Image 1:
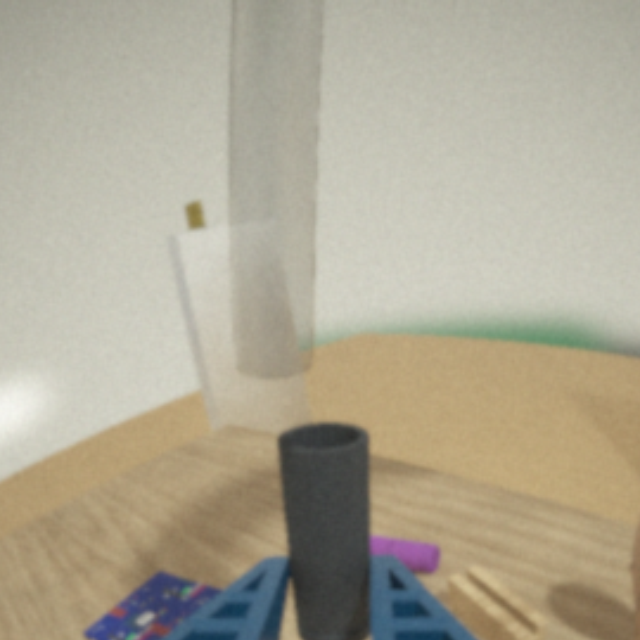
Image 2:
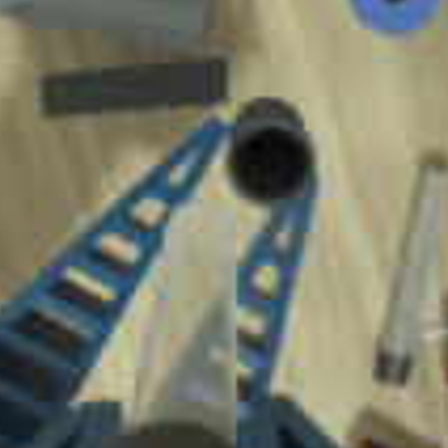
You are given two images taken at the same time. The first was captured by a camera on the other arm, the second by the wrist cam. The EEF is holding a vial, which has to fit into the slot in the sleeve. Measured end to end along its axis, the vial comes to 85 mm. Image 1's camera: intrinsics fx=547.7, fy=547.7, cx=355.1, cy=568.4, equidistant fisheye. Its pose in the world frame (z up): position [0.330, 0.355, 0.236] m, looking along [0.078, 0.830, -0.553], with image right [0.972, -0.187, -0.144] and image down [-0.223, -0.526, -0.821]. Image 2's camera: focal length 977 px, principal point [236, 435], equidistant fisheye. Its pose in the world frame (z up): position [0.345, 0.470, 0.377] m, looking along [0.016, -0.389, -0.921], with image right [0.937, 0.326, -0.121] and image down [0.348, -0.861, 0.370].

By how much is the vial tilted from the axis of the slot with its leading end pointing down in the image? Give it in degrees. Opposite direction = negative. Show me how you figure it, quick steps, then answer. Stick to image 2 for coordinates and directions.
Leading end at [201, 230]
50 mm back along its center line: [187, 370]
If it were straight, that would be at [180, 326]
The difference has a component of 45.2 px down in the image
At about 8.04 px/mm, that's 45.2 / 8.04 = 5.6 mm
Its rear end leans asin(5.6 / 50) = 6° that way, so its leading end points up in the image
Answer: -6
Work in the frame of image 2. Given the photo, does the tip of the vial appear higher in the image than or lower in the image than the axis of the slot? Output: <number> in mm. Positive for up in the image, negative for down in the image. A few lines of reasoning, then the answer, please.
Leading end at [201, 230], slot at [271, 163]
Gap along the axis ≈ 15.9 mm
Pushed straight in, it lands at [206, 211]
Its miss has a component of 47.7 px down in the image
Scale that way ≈ 5.46 px/mm
Offset = 47.7 / 5.46 = 8.7 mm
Answer: -8.7
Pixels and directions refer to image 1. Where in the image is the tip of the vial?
[273, 367]
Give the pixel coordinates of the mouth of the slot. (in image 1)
[323, 436]
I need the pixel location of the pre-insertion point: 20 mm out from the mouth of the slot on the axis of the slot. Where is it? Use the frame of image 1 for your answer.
[317, 325]
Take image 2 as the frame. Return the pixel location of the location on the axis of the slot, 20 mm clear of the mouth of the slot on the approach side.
[273, 183]
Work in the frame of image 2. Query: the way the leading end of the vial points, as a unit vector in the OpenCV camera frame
[0.00, -0.52, 0.85]
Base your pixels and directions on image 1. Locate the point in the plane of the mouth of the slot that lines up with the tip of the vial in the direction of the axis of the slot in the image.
[282, 465]
